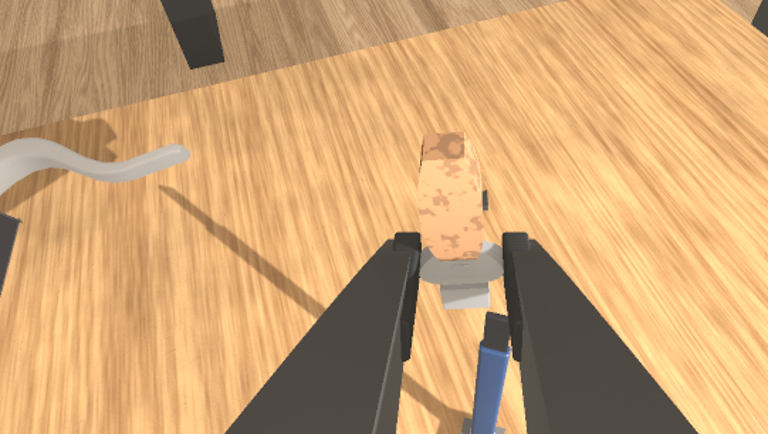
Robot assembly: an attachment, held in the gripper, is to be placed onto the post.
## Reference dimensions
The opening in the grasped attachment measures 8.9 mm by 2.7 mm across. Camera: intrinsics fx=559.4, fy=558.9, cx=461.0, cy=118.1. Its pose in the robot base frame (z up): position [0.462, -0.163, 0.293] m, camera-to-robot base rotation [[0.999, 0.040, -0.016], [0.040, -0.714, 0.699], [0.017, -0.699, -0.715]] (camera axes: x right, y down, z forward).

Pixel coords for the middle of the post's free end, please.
(499, 316)
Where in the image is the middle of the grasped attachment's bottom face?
(466, 298)
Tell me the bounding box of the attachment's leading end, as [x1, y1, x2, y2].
[443, 287, 490, 310]
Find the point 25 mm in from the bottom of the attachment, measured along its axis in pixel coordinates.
(457, 238)
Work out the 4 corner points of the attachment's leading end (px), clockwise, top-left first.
(444, 290), (489, 287), (490, 308), (443, 310)
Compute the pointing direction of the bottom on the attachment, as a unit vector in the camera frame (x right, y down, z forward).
[0.09, 0.78, 0.62]
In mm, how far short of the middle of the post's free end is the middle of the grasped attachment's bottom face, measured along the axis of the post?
18 mm
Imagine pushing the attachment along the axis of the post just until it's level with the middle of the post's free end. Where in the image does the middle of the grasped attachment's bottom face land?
(465, 327)
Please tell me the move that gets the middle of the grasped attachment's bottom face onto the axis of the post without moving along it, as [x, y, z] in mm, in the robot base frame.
[10.0, 4.0, 0.0]
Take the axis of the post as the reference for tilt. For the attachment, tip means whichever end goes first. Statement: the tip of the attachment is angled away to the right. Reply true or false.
true
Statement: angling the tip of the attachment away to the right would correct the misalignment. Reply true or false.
false
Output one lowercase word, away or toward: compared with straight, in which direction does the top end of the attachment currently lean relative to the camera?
away
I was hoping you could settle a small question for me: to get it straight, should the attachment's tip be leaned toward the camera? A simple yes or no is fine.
No
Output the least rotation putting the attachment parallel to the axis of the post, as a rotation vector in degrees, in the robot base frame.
[7, 7, 0]
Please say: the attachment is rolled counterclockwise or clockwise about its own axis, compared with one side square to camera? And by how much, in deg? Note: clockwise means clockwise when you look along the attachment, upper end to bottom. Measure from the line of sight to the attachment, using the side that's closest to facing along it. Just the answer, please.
7° clockwise
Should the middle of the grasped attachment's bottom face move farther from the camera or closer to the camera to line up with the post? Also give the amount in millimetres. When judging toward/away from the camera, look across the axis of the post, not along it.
5 mm farther
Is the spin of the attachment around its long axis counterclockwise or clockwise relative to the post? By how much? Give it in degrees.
14° counterclockwise
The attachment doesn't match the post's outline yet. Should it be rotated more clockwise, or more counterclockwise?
It should be rotated more clockwise.
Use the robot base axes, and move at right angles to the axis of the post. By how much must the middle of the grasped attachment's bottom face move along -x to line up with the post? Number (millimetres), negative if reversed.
-10
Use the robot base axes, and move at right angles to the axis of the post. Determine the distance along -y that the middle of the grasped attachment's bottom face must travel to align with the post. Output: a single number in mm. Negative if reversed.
-4
